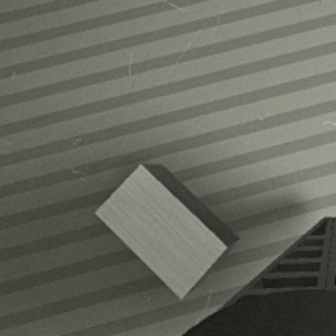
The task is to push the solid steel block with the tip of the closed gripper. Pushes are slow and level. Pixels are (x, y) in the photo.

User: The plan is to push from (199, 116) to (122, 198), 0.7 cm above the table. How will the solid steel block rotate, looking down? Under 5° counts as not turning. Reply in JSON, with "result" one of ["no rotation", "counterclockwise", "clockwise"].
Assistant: {"result": "counterclockwise"}
